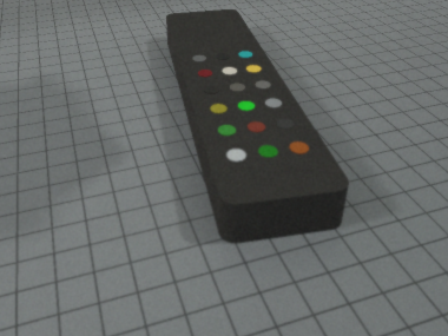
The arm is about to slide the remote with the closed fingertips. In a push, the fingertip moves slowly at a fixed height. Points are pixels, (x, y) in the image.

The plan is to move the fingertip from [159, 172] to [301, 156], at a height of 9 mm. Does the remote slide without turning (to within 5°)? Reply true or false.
false
